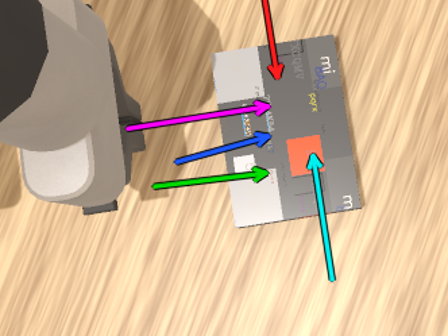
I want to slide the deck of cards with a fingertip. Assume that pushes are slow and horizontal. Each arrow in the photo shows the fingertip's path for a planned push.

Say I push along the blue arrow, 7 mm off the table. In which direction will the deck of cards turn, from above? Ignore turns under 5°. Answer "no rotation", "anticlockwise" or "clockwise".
no rotation

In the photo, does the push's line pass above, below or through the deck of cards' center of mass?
Through it

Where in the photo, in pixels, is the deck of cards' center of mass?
[286, 131]

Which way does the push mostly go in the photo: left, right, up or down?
right

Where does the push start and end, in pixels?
From [176, 161] to [268, 136]
